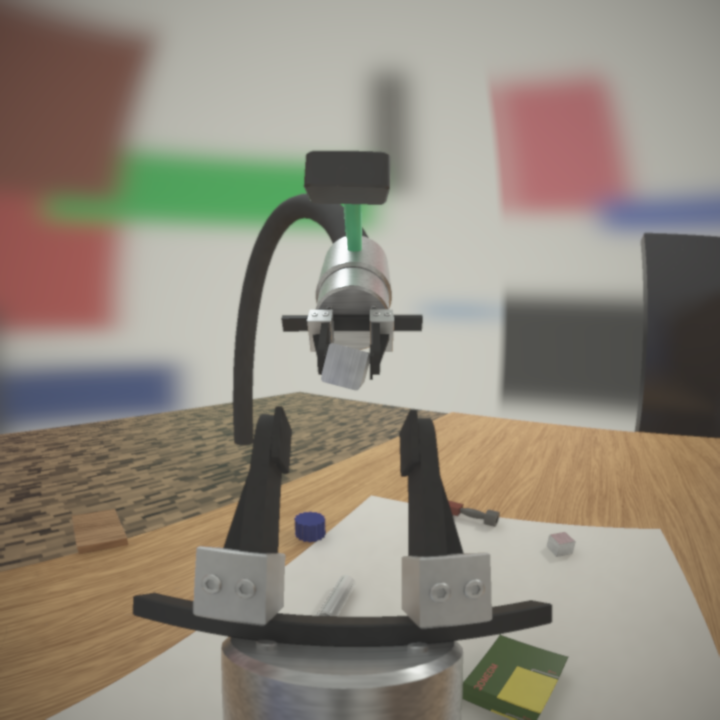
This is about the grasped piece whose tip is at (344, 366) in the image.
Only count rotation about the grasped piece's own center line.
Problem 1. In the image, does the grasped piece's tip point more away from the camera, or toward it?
Toward
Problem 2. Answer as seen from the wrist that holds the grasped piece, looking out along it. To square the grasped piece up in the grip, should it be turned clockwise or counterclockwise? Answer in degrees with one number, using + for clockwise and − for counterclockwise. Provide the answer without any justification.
14
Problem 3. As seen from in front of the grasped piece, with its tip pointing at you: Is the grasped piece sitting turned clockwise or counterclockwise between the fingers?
Clockwise
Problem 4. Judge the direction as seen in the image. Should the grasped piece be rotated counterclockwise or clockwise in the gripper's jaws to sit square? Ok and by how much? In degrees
Counterclockwise, 14°
